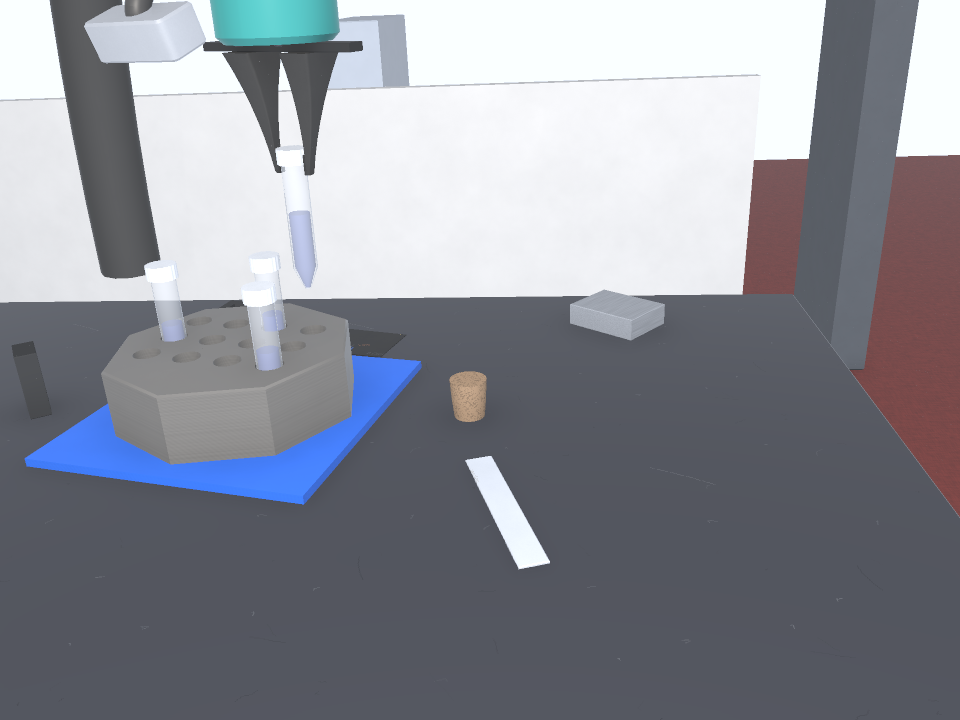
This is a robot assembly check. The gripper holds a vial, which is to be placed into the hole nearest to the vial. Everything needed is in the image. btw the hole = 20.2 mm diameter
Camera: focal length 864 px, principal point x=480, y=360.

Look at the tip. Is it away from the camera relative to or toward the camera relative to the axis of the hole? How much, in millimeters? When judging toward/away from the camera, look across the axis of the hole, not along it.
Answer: away, 1 mm
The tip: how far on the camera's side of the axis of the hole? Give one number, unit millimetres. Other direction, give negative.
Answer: -1
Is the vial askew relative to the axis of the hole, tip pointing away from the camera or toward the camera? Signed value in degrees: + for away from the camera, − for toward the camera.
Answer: 0
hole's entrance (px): x=313, y=329
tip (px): x=308, y=287
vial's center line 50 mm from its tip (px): x=300, y=222
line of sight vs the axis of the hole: 69°
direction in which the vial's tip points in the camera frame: [0.03, 0.92, 0.40]
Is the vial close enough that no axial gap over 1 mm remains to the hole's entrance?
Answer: no
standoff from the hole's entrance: 33 mm
